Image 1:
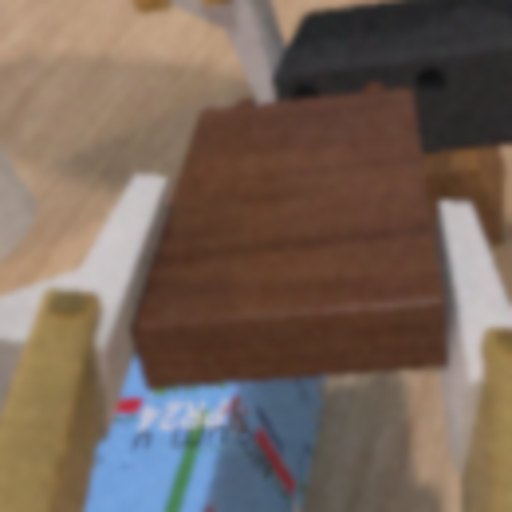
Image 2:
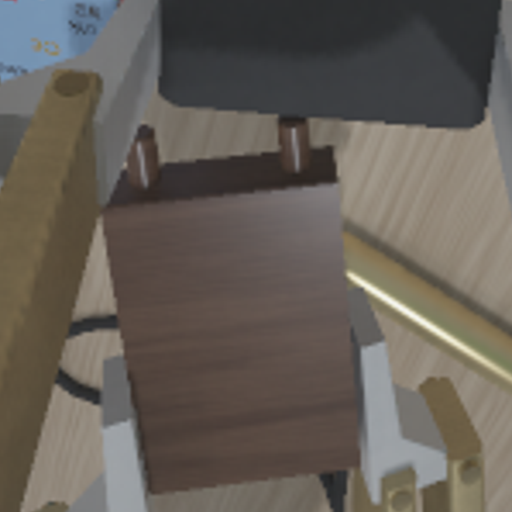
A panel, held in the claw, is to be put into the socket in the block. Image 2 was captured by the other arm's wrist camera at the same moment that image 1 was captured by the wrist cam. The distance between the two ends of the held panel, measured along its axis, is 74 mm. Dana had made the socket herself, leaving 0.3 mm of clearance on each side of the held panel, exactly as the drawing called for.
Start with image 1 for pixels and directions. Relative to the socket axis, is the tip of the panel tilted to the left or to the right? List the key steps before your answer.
Tip at (311, 101)
50 mm back along its center line: (298, 242)
If it were straight, that would be at (252, 251)
The difference has a component of 41.0 px to the right
At about 6.44 px/mm, that's 41.0 / 6.44 = 6.4 mm
Its back end leans asin(6.4 / 50) = 7° that way, so its tip points to the left
Final answer: Left
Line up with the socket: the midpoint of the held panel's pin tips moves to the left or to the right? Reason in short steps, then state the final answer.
Tip at (311, 101), socket at (367, 89)
Gap along the axis ≈ 5.1 mm
Pushed straight in, it lands at (315, 89)
Its miss has a component of 49.0 px to the left
Scale that way ≈ 4.77 px/mm
Offset = 49.0 / 4.77 = 10.3 mm
Final answer: Right
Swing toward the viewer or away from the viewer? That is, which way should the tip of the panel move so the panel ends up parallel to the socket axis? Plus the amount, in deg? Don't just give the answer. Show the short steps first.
If it were straight, the panel would be seen about 30° from end-on
It's seen about 26° from end-on
Its back end leans 30 - 26 = 4° toward the viewer, so its tip points away from the viewer
Final answer: 4 deg toward
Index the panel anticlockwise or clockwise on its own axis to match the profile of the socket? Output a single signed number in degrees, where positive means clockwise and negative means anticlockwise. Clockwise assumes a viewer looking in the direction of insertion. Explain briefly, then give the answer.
Across its tip, its midline runs from (234, 109) to (389, 92)
Matched to the socket, that would run from (235, 115) to (388, 86)
So it's rolled about 5° clockwise
Final answer: -5
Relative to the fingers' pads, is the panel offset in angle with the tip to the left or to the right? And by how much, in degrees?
0 deg
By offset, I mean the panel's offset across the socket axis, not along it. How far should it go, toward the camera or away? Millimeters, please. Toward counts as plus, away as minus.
+4.0 mm
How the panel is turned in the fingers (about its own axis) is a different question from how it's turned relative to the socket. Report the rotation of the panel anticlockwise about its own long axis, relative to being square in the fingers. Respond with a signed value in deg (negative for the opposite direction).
12
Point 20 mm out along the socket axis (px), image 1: (353, 137)
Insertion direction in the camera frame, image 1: [0.18, -0.45, 0.88]
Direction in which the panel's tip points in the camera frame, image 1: [0.03, -0.41, 0.91]
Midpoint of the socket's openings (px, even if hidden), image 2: (280, 98)
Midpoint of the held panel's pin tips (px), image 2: (215, 123)
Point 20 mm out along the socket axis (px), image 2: (273, 196)
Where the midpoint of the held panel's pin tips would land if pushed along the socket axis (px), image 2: (217, 97)
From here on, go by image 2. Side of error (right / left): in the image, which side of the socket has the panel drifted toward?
Left
